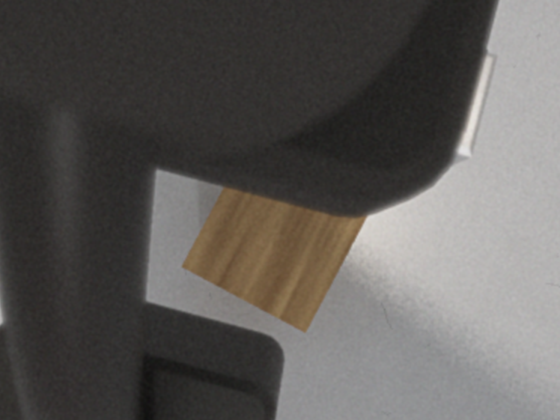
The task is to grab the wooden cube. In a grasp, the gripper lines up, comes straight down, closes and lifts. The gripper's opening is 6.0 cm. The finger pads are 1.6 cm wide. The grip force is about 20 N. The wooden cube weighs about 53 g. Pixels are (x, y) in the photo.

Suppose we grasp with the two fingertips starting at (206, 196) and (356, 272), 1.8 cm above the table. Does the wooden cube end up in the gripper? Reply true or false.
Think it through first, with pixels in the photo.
Way in: clear.
The fingers overlap it by 2.7 cm from their tips.
Width at the pads: 4.4 cm
Once gripped, the pads press on it head-on.
Weight: about 53 g
Center of mass: (277, 239), 0.2 cm horizontally from the middle of where it's gripped
The pads can hold that.
Answer: true
